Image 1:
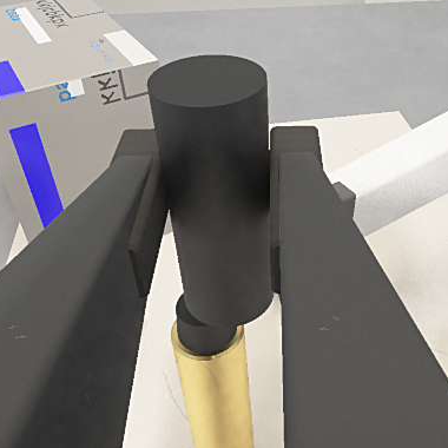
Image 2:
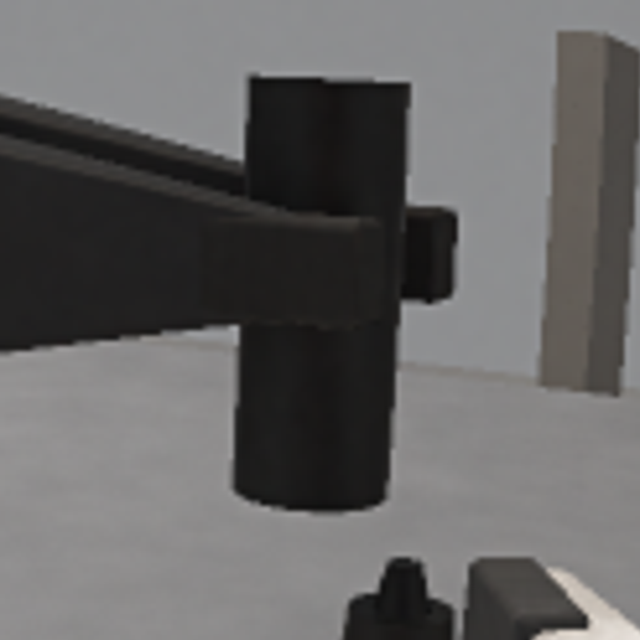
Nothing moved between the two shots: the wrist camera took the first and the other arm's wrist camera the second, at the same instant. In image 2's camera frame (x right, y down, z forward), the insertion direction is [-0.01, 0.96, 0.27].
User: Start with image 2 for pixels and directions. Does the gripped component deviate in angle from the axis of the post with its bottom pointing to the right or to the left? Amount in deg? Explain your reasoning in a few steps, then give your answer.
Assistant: Bottom at x=309, y=493
30 mm back along its center line: x=324, y=217
If it were straight, that would be at x=324, y=217
The difference has a component of 0.0 px to the right
At about 9.51 px/mm, that's 0.0 / 9.51 = 0.0 mm
Its rear end leans asin(0.0 / 30) = 0° that way
Answer: 0°
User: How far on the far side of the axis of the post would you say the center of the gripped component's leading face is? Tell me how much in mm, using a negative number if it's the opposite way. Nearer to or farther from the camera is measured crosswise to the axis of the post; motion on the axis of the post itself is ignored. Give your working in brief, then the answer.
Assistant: Image 2: bottom at x=309, y=493, post at x=405, y=563
Image 1: bottom at x=229, y=292, post at x=201, y=287
Let g be the gap along the axis, d the offset away from image 2's camera, and s the offset to the right in image 2
s ≈ -11.2 mm
In image 2 it looks 6.7 mm out along the axis: 0.96 g + 0.28 d + 0.01 s = 6.7
In image 1 it looks 5.2 mm across the axis (right is positive): -0.99 d - 0.12 s = 5.2
Solving: g = 8.2 mm, d = -3.9 mm
Answer: -3.9
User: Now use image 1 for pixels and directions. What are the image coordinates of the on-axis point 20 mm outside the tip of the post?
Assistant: x=190, y=215
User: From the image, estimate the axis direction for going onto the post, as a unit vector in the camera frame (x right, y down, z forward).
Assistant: [0.01, 0.80, 0.60]
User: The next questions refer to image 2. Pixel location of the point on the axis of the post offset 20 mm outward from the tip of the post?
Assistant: x=419, y=387
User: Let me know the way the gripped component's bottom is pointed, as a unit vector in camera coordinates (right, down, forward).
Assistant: [-0.01, 0.96, 0.27]
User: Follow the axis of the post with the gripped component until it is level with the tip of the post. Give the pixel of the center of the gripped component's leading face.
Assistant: x=304, y=564
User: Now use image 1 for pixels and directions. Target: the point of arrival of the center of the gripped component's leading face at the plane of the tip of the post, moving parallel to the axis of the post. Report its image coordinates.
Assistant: x=232, y=320
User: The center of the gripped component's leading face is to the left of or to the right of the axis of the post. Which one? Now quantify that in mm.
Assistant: Right, 5.5 mm
